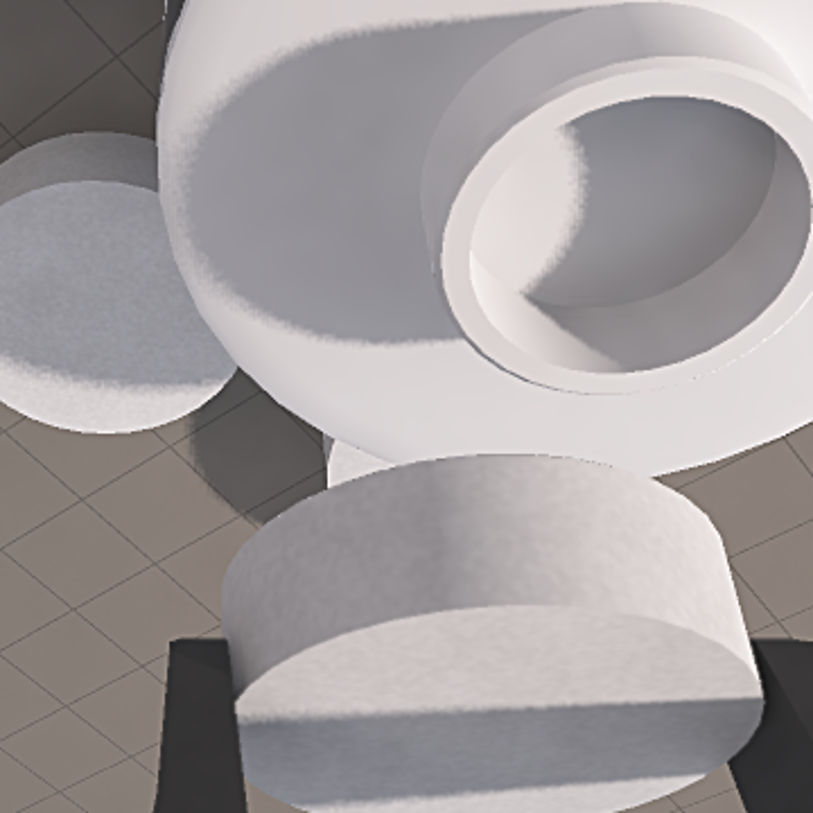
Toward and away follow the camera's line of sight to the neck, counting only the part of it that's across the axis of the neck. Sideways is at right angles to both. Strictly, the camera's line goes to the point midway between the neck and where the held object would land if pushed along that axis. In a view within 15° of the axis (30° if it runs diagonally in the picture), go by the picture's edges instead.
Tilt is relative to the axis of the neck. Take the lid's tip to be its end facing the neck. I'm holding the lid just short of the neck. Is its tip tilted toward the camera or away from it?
Toward the camera.

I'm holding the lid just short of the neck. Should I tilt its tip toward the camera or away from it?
Away from the camera.

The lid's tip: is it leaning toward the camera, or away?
toward

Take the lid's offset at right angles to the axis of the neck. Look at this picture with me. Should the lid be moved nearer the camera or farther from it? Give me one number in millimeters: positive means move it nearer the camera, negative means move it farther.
+10.1 mm

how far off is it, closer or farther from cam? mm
farther, 10.1 mm

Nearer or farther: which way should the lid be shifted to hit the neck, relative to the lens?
Nearer

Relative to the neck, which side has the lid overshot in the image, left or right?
Left

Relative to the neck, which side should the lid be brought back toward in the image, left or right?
Right

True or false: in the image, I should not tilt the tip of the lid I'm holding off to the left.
False

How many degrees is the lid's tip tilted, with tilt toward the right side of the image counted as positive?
3°
